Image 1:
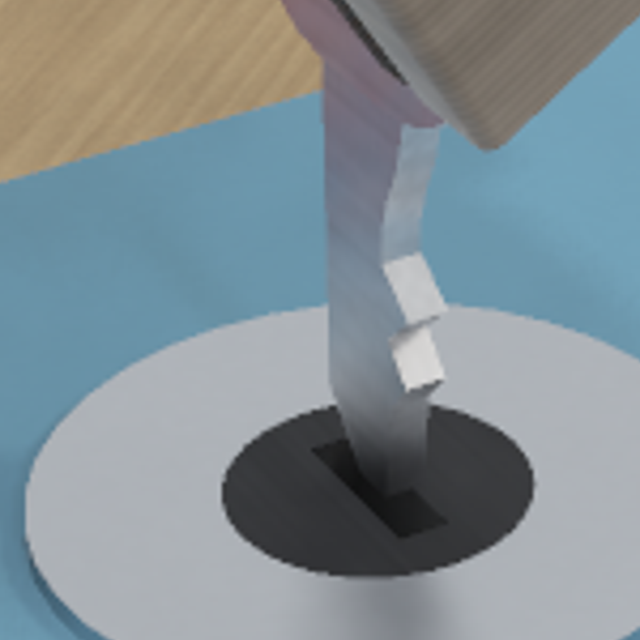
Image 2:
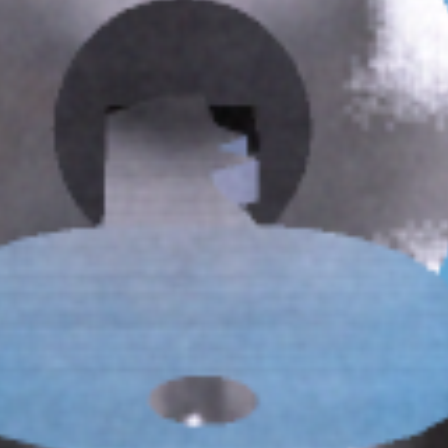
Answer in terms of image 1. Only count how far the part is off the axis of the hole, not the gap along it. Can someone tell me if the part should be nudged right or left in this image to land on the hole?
It should be nudged left.
